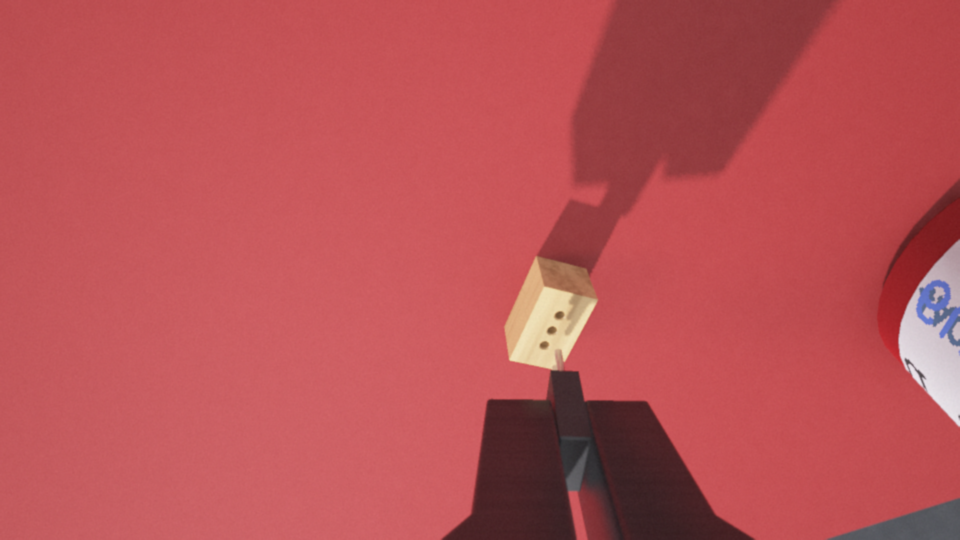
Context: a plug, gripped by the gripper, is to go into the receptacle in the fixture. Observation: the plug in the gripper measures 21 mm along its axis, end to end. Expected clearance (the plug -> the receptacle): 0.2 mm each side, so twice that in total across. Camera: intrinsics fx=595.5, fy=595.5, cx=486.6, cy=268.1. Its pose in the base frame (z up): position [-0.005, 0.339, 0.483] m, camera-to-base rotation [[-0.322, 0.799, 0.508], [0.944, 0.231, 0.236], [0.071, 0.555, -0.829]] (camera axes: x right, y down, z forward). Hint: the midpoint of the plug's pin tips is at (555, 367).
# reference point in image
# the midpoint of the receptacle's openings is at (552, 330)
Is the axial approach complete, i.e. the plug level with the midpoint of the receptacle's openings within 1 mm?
no
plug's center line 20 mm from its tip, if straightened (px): (578, 464)
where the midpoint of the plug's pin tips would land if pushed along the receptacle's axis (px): (550, 346)
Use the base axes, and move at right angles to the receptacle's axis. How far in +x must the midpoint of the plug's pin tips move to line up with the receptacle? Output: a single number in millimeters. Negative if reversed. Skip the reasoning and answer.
-3.4
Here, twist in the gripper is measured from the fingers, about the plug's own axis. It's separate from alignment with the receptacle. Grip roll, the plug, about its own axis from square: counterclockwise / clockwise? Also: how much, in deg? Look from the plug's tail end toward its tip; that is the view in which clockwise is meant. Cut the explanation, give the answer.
clockwise, 2 degrees
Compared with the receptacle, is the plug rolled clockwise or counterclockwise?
counterclockwise
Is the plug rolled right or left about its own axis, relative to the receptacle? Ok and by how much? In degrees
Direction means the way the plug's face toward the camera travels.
left, 16 degrees
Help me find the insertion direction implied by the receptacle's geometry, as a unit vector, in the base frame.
[0.00, 0.00, -1.00]
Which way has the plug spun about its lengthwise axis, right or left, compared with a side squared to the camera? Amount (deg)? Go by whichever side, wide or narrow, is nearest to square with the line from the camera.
right, 13 degrees
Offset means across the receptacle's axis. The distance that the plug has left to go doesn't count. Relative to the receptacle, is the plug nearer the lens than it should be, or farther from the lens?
Farther
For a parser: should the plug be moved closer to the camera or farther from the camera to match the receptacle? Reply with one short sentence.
It should be moved closer to the camera.
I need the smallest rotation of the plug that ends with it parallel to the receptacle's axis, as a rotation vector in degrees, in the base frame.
[-4, 0, 0]
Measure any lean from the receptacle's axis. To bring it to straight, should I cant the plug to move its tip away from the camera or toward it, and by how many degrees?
Tip toward the camera, 2°
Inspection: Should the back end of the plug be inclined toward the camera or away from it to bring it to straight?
The back end should be inclined 2° away from the camera.
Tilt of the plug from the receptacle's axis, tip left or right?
right
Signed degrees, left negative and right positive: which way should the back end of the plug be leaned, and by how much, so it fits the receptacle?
+3°
